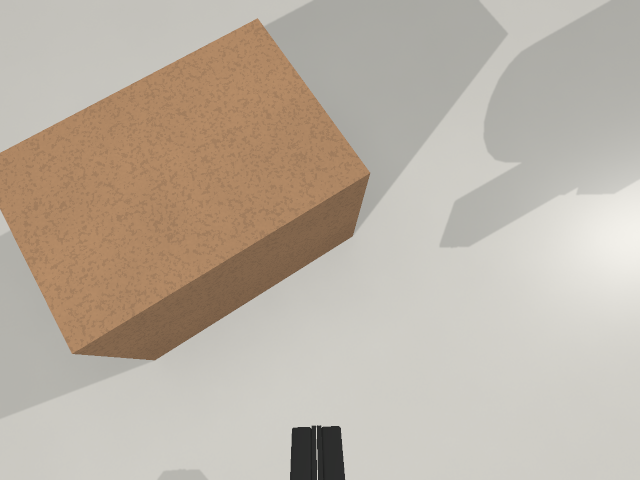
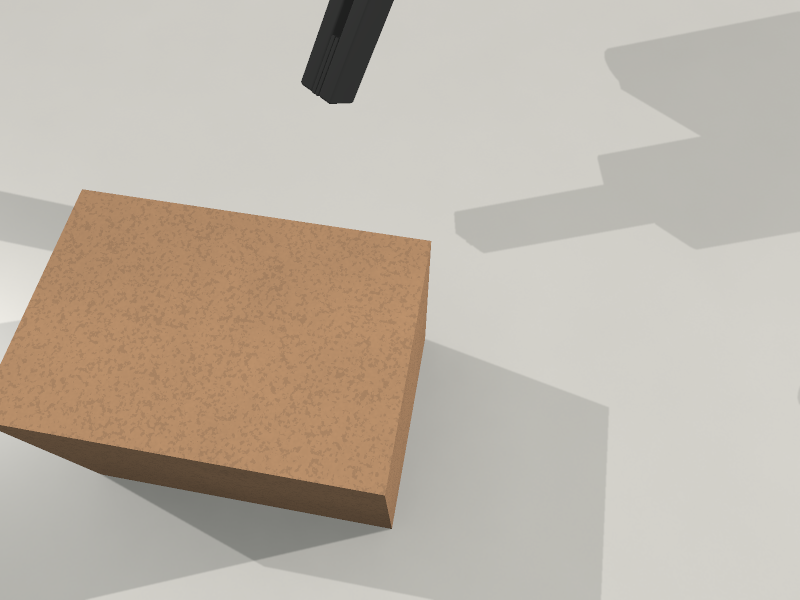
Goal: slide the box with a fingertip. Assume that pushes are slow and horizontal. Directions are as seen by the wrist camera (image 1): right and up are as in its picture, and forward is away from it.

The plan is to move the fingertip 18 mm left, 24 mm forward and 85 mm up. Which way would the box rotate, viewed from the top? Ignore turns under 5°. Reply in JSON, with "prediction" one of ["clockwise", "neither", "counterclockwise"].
{"prediction": "counterclockwise"}

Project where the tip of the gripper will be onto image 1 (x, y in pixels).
(258, 137)

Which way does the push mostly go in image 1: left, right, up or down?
up

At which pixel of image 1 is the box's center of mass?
(201, 207)
